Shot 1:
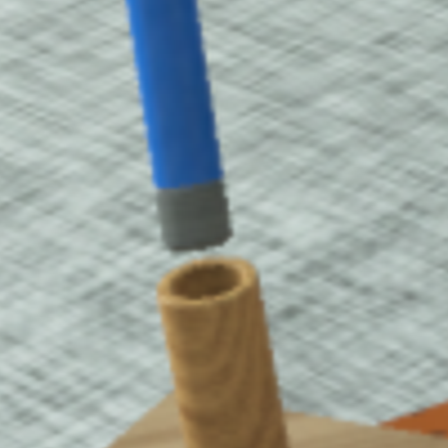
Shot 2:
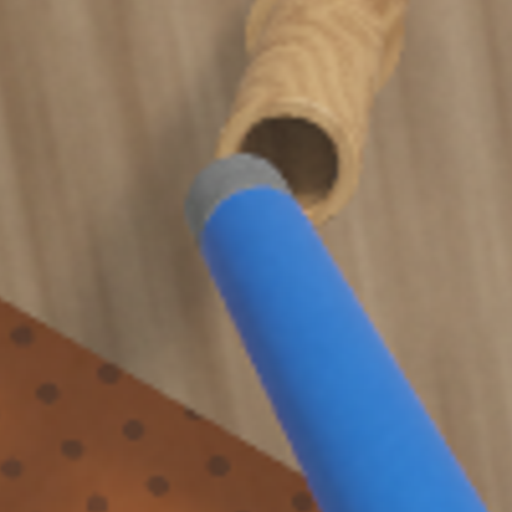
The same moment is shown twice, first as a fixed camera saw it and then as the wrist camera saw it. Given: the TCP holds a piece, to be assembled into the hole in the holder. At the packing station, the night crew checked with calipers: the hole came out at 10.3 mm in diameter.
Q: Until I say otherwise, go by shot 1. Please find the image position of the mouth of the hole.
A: (206, 280)

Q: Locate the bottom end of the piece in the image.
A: (199, 247)

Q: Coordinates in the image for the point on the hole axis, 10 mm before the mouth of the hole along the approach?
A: (195, 216)

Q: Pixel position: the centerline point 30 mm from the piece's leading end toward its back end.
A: (166, 34)

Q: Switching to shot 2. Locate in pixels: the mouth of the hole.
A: (286, 166)

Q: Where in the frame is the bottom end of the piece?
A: (234, 199)

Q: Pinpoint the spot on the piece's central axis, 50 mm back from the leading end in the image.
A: (379, 469)

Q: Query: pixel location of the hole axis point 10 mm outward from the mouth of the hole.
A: (274, 209)

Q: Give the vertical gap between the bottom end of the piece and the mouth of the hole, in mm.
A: 7.2 mm

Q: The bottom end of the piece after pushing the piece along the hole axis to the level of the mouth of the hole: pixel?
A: (244, 168)

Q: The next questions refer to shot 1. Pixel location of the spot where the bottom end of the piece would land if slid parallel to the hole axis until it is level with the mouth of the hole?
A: (207, 293)

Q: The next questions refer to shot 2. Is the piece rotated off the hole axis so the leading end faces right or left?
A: Left

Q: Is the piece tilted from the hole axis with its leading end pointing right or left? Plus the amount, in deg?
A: Left, 19°

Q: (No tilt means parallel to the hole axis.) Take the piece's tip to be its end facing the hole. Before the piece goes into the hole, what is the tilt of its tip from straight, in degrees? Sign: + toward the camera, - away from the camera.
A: -7°

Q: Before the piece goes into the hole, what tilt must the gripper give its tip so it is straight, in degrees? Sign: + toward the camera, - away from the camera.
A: +7°

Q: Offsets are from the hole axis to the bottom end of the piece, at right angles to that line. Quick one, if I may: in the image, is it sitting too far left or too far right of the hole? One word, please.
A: left

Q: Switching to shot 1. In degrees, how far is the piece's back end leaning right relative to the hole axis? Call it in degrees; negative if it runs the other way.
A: 2
